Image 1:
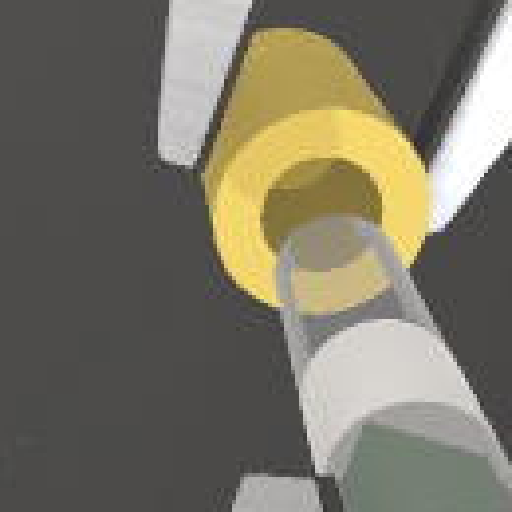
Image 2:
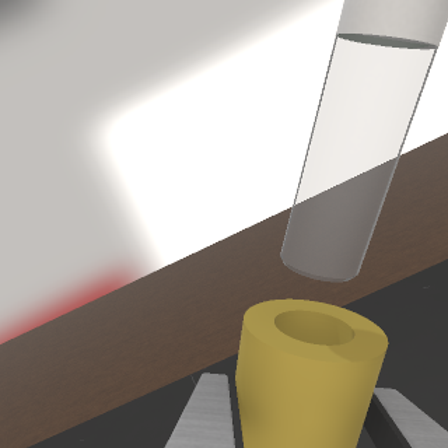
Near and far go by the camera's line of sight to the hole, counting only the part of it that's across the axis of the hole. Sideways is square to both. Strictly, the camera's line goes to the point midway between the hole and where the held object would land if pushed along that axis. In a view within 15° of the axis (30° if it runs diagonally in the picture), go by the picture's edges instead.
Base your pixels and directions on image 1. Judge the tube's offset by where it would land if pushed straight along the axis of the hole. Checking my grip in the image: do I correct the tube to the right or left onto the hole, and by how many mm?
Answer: Right, 1 mm

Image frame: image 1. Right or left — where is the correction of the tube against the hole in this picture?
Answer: Right

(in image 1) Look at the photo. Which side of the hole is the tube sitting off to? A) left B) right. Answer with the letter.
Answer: A

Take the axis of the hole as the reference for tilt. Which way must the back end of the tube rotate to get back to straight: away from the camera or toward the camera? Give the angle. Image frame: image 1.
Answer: Away from the camera, 5°

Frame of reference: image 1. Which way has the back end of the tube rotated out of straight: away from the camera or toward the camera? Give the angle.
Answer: Toward the camera, 5°

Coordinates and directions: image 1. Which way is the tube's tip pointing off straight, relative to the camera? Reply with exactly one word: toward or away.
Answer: away

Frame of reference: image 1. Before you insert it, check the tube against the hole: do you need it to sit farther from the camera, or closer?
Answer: Closer
